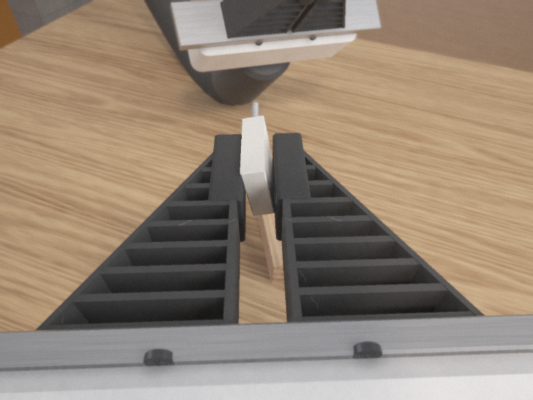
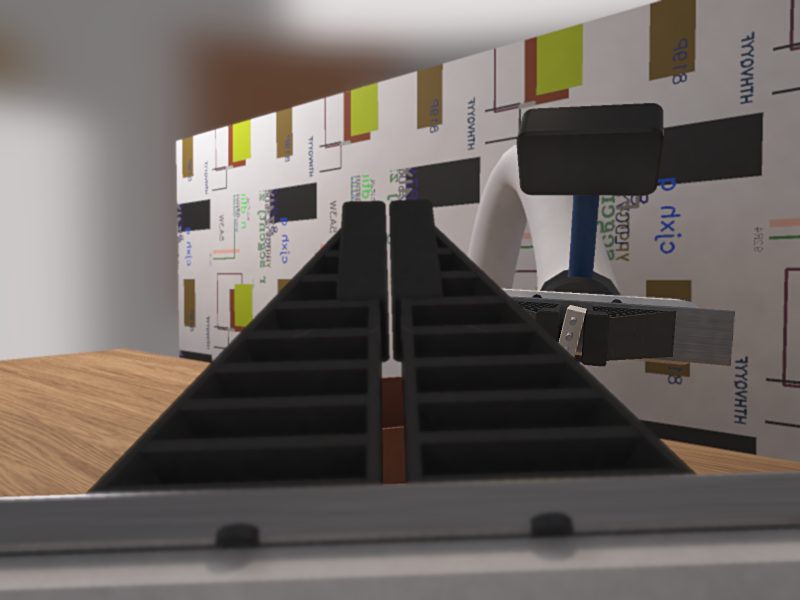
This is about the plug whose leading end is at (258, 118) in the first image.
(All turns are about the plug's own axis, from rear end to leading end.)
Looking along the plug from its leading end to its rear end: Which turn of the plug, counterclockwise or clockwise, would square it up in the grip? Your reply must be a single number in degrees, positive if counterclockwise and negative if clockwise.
+10
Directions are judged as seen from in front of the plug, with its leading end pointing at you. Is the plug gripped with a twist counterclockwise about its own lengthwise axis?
No
